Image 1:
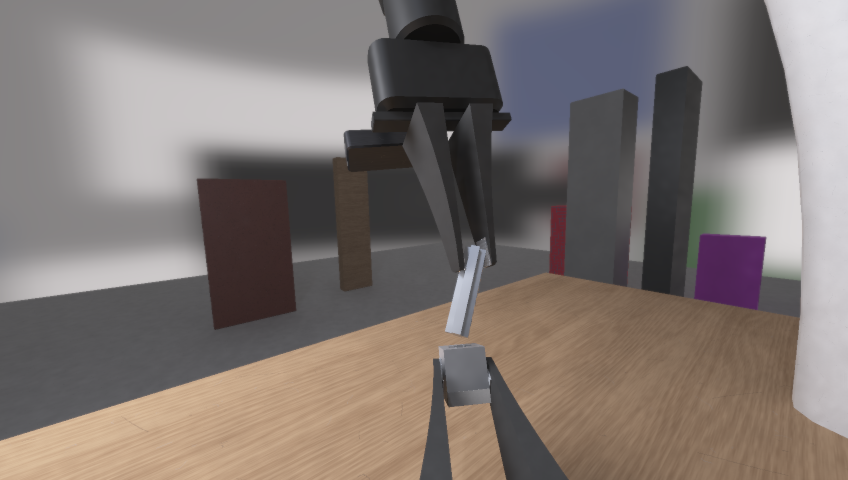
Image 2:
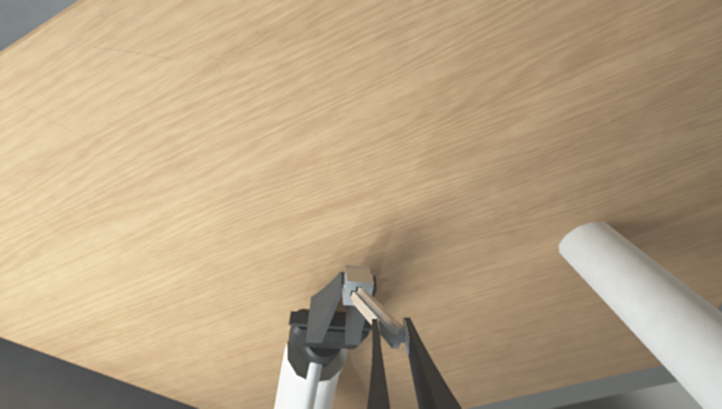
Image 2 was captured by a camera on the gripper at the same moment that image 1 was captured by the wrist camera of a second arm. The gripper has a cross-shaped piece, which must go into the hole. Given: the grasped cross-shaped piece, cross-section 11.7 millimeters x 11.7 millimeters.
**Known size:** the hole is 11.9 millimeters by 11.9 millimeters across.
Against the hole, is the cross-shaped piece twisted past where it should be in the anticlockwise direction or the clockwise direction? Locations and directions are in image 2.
clockwise

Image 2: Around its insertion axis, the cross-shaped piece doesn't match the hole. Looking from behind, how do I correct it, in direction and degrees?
Counter-clockwise by 15.4°

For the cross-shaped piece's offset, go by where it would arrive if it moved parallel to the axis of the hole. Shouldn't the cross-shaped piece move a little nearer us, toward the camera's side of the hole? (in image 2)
No

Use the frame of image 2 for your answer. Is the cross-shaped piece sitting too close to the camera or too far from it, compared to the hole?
Too close

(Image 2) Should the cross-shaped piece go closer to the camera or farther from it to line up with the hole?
Farther

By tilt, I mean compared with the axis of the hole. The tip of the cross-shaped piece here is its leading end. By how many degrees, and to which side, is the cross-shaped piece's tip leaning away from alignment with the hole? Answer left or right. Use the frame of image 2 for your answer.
21.1 degrees, left

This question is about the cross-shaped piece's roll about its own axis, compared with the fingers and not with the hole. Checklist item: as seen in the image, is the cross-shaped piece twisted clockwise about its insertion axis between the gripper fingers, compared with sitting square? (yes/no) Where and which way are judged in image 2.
Yes

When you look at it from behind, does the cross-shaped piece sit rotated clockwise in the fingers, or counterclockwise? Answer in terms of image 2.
clockwise

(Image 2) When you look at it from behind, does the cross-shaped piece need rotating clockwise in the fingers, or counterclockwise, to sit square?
counterclockwise
